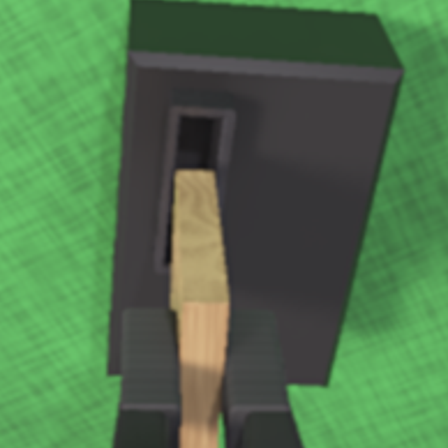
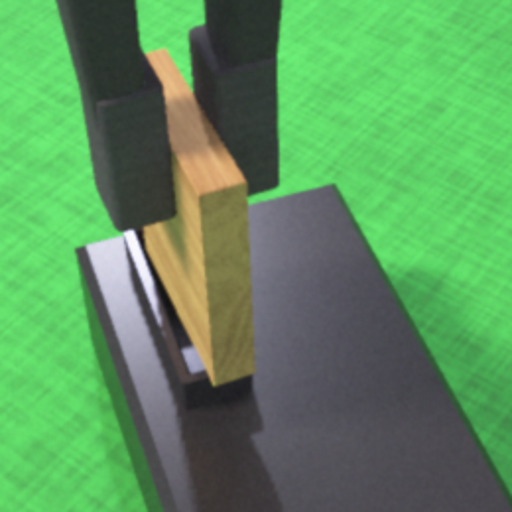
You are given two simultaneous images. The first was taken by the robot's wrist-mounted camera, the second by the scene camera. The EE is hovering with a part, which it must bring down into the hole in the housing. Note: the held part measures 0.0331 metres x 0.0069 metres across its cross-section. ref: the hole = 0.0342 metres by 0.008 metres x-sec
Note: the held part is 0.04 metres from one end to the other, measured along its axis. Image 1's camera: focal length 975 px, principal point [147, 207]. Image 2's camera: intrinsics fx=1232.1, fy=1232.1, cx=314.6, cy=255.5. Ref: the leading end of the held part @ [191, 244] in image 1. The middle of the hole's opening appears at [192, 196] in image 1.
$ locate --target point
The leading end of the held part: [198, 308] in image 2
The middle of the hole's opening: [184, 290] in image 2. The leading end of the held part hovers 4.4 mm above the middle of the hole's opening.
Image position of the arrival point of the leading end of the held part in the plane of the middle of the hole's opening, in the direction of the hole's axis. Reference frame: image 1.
[190, 231]

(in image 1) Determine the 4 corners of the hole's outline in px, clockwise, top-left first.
[180, 116], [223, 119], [204, 267], [165, 265]

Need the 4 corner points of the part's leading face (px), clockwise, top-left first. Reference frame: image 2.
[146, 249], [184, 238], [255, 373], [214, 387]

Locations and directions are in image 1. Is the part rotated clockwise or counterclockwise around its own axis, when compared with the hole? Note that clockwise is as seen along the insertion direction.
Counterclockwise

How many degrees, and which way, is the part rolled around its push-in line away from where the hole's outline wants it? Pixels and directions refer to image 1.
3° counterclockwise.

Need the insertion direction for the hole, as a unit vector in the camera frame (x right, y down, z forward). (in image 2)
[-0.02, 0.69, 0.73]

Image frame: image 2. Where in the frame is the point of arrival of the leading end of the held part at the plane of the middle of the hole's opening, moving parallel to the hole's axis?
[200, 325]

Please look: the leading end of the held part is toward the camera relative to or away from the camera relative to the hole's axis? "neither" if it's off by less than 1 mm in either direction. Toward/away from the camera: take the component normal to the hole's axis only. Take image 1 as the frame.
Away

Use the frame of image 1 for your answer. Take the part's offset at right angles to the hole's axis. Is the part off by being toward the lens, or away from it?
Away from the lens, 8.3 mm.

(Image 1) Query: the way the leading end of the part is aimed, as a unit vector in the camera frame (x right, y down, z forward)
[0.00, -0.53, 0.85]

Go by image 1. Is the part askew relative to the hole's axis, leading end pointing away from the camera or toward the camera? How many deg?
Away, 2°

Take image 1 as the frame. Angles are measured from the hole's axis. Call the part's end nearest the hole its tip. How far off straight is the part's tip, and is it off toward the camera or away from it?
2°, away from the camera

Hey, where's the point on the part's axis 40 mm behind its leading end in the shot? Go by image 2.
[180, 117]

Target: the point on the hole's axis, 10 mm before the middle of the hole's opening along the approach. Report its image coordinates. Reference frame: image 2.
[180, 250]

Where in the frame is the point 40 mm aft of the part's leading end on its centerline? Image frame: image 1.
[201, 386]

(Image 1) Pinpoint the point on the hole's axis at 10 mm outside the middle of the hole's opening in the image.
[195, 225]

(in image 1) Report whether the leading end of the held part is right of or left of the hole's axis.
Left

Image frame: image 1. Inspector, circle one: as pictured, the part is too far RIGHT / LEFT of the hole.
Left

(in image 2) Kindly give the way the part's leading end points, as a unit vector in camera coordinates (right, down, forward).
[0.00, 0.71, 0.71]
